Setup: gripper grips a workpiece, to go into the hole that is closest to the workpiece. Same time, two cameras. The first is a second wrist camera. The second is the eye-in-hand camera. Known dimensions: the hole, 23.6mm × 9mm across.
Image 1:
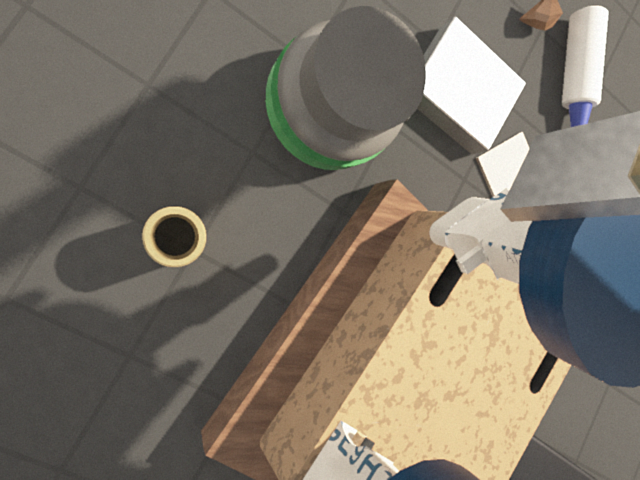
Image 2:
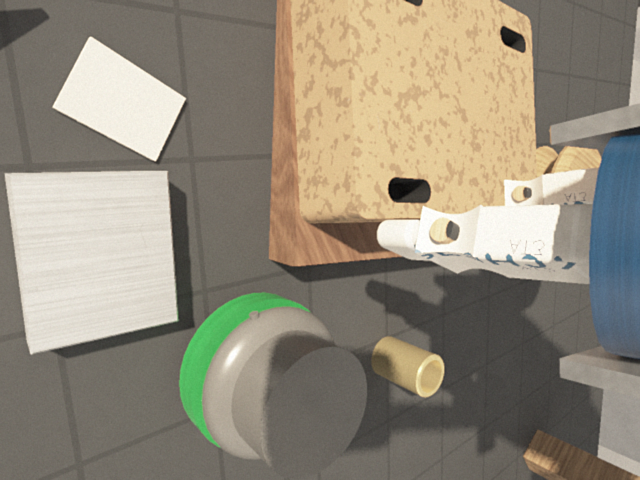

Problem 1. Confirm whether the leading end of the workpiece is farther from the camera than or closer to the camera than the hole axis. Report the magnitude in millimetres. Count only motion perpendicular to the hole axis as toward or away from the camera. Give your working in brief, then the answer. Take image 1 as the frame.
Image 1: leading end at (454, 220), hole at (448, 279)
Image 2: leading end at (397, 240), hole at (410, 190)
Let g be the gap along the axis, d the offset away from image 1's camera, and s the offset downward in image 1
s ≈ -21.6 mm
In image 1 it looks -2.9 mm out along the axis: 0.68 g + 0.73 d + 0.07 s = -2.9
In image 2 it looks -6.0 mm out along the axis: 0.77 g - 0.23 d + 0.6 s = -6.0
Solving: g = 6.6 mm, d = -8.1 mm
=> closer, 8.1 mm

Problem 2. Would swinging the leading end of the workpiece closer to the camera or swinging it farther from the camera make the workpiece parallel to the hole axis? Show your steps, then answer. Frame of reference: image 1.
If it were straight, the workpiece would be seen about 42° from end-on
It's seen about 36° from end-on
Its back end leans 42 - 36 = 6° closer to the camera, so its leading end points farther from the camera
=> closer

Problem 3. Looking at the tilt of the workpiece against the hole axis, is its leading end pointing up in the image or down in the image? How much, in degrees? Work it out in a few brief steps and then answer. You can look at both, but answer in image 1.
Leading end at (454, 220)
50 mm back along its center line: (575, 247)
If it were straight, that would be at (594, 232)
The difference has a component of 18.4 px down in the image
At about 4.03 px/mm, that's 18.4 / 4.03 = 4.6 mm
Its back end leans asin(4.6 / 50) = 5° that way, so its leading end points up in the image
=> up, 5°

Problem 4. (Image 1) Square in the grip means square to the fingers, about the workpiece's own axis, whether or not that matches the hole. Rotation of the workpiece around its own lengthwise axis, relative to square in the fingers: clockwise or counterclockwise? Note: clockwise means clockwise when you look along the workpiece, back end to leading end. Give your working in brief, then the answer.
Across its leading end, its midline runs from (450, 210) to (459, 230)
Square in the fingers, that would run from (447, 213) to (461, 227)
So it's rolled about 18° clockwise
=> clockwise

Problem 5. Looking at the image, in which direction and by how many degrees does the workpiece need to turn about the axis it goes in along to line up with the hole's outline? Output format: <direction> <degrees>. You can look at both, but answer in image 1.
counterclockwise 18

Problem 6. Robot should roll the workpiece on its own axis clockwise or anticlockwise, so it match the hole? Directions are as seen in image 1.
anticlockwise

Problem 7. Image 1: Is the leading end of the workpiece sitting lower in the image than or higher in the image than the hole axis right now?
higher
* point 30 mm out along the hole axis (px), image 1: (513, 296)
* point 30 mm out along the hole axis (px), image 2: (487, 179)
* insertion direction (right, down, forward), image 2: [-0.61, 0.02, 0.79]
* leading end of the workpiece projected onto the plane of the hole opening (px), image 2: (382, 240)
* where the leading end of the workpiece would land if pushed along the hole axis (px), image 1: (442, 219)

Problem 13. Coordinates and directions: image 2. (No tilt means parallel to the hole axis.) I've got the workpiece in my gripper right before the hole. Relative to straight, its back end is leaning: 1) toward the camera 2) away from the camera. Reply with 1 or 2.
2

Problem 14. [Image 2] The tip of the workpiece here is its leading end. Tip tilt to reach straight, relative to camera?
7° away from the camera.

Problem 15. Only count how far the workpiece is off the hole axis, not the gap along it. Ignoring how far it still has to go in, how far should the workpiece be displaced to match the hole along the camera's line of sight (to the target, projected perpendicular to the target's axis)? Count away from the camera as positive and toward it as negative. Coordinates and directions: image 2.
+16.2 mm

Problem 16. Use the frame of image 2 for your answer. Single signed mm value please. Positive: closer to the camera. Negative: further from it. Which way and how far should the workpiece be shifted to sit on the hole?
-16.2
